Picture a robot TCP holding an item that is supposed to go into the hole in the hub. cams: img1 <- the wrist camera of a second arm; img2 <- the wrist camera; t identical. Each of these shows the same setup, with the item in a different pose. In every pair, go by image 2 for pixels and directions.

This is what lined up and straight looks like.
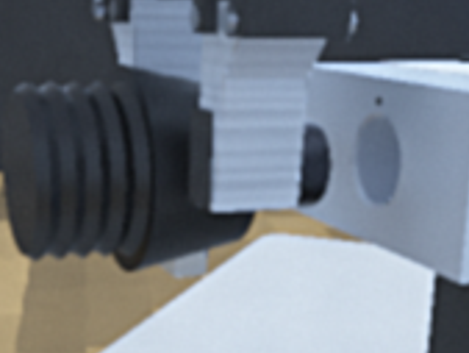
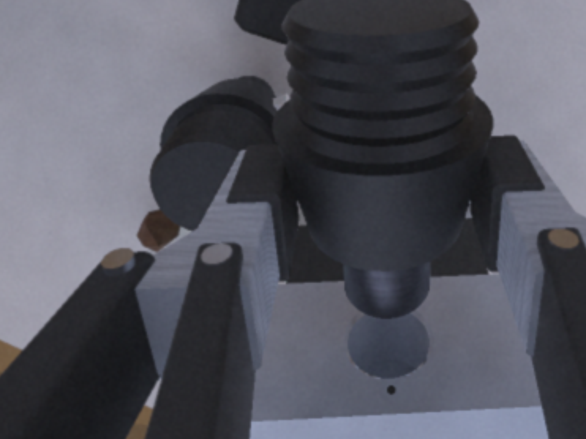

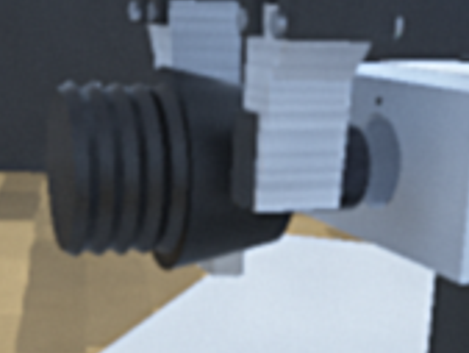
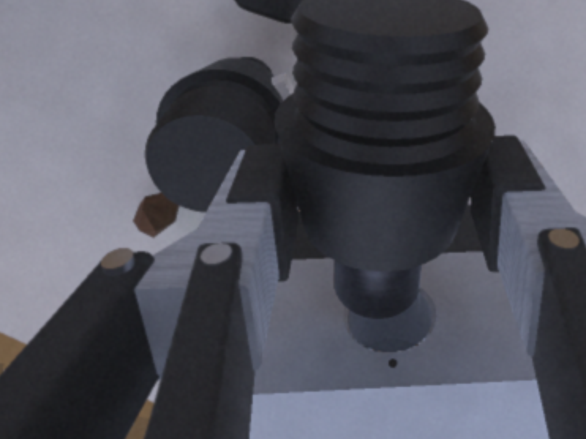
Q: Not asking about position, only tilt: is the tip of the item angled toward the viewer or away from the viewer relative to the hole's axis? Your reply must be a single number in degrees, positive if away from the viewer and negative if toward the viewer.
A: 0

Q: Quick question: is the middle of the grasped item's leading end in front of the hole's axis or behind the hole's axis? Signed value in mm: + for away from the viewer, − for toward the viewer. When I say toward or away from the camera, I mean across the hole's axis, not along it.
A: 0.6
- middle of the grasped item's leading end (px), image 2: (376, 286)
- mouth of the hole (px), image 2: (389, 312)

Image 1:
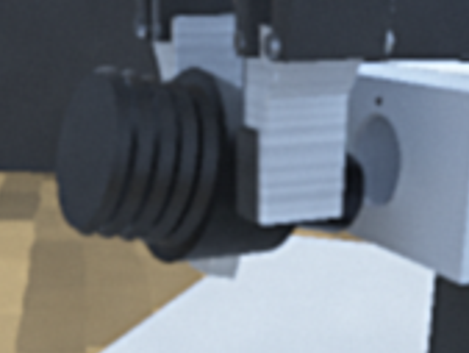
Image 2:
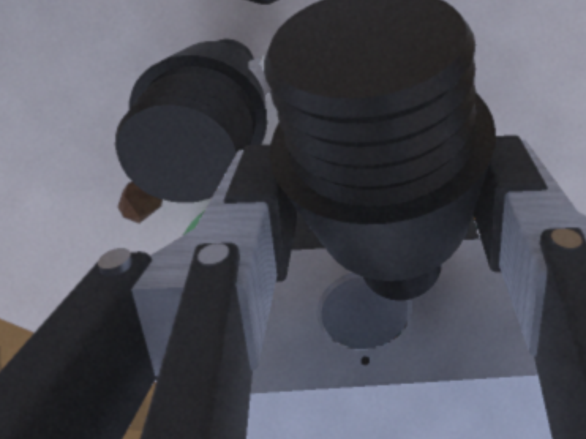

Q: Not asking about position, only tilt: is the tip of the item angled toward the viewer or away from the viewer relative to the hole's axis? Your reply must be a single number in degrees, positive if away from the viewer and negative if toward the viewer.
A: 11

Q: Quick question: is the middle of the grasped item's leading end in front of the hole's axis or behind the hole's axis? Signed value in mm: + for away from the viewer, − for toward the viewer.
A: 9.6
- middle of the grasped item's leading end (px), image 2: (401, 264)
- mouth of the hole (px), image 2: (364, 306)

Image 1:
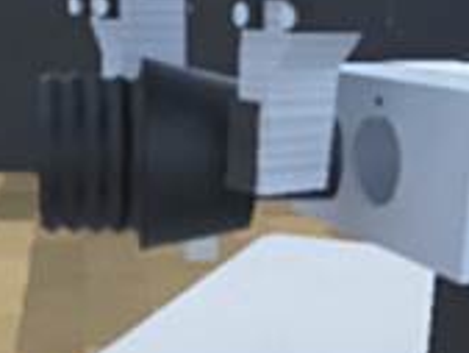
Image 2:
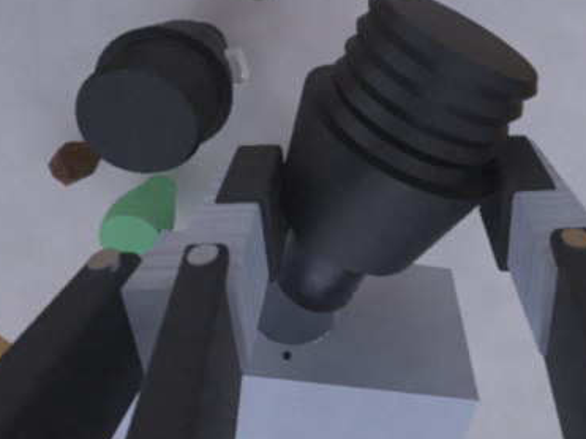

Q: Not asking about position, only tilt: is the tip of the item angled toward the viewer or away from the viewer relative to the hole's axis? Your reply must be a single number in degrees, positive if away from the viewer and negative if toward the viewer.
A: 0

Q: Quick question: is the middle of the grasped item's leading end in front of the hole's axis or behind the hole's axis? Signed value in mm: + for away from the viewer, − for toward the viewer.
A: -0.2
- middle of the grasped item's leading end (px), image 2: (312, 277)
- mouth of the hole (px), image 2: (294, 305)

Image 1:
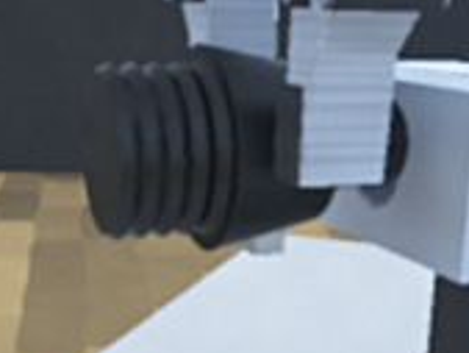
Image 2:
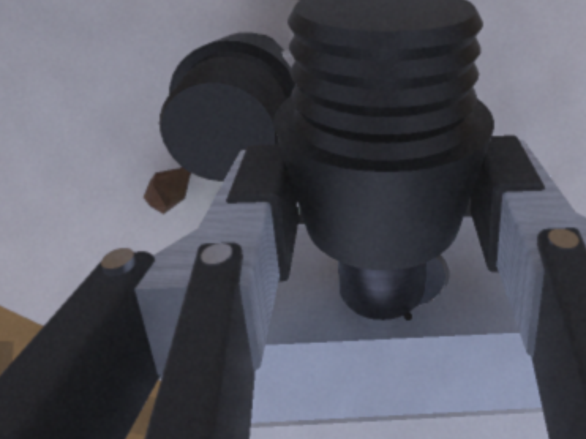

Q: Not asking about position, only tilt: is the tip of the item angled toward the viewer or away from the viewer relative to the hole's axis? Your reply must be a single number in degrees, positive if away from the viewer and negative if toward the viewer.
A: -1

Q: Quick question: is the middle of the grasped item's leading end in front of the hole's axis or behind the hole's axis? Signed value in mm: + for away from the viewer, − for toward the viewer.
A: -5.9
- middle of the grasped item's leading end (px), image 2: (381, 287)
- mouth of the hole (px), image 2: (403, 271)

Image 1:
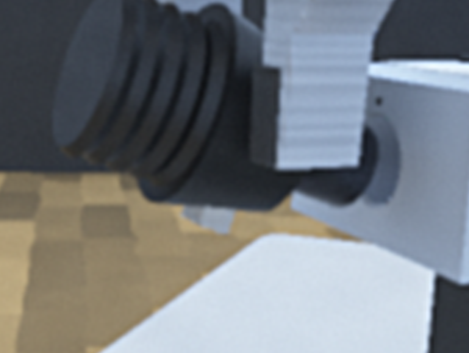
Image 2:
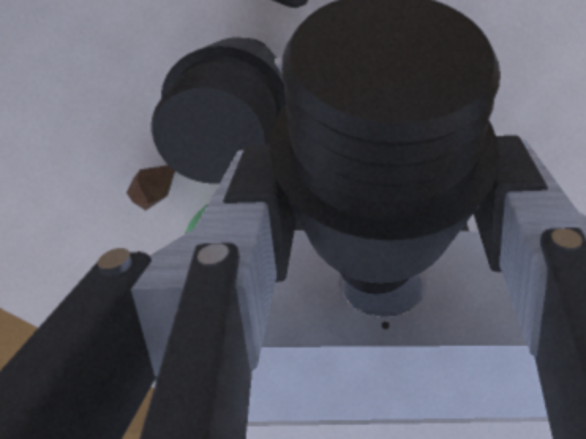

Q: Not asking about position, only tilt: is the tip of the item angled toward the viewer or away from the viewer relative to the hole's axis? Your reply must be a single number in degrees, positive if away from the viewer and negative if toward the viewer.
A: 20

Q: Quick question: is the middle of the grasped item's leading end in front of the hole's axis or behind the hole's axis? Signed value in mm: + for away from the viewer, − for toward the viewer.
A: 0.8
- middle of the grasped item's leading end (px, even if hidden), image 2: (375, 257)
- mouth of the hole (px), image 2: (382, 281)
